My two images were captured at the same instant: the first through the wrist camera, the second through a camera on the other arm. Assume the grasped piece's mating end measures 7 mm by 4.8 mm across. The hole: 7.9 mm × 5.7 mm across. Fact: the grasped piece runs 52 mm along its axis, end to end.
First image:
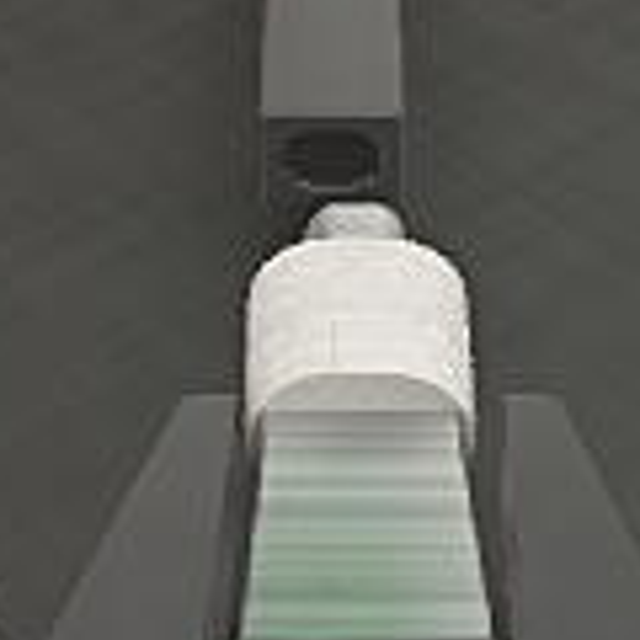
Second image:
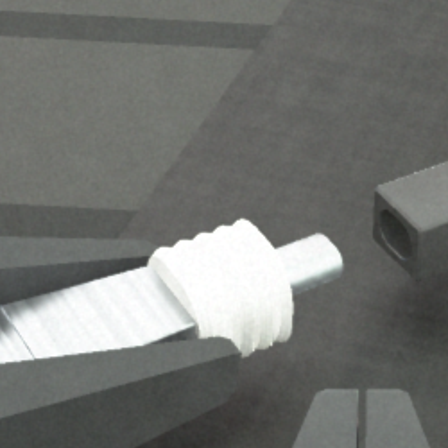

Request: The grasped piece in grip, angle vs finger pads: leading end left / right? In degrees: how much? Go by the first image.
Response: 2° left
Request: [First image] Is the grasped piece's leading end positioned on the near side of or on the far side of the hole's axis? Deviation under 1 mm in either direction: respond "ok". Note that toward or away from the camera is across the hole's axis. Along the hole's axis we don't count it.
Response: Near side
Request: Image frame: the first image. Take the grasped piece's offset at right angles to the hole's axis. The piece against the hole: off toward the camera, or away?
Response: toward the camera
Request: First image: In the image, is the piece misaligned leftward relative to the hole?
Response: No
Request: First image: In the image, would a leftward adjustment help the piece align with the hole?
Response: Yes
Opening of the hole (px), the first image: (331, 159)
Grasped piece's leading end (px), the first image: (355, 228)
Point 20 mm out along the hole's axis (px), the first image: (328, 330)
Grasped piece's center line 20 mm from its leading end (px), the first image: (359, 419)
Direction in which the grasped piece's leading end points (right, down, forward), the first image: [-0.03, -0.59, 0.81]
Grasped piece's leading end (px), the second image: (329, 255)
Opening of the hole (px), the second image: (395, 234)
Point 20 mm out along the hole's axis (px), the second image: (266, 282)
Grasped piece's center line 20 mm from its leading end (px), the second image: (193, 306)
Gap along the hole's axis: 12 mm
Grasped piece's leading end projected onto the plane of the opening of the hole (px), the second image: (403, 227)
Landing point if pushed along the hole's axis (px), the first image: (355, 134)
